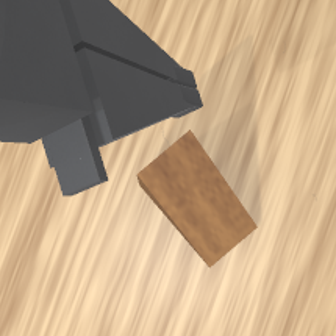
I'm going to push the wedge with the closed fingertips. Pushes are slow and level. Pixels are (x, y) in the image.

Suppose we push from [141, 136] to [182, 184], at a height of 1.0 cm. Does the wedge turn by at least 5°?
No
